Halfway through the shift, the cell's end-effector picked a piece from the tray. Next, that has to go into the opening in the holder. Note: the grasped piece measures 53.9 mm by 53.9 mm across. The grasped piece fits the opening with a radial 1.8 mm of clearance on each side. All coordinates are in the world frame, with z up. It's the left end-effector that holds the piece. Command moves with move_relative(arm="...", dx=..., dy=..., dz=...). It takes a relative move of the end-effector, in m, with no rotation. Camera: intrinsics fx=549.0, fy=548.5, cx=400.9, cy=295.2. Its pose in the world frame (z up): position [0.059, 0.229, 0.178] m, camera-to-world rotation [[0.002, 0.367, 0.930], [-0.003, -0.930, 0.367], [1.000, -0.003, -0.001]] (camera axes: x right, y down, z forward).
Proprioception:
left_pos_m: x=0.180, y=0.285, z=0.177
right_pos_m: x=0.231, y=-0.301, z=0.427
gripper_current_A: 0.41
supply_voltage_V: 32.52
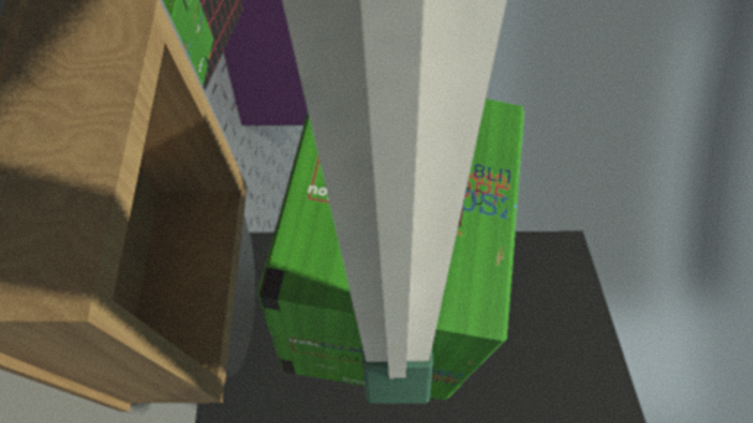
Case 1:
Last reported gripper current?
0.41 A

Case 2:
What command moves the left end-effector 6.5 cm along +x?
move_relative(arm="left", dx=0.065, dy=0.000, dz=0.000)

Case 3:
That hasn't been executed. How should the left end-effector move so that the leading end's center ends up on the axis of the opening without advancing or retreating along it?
move_relative(arm="left", dx=-0.001, dy=0.001, dz=0.000)
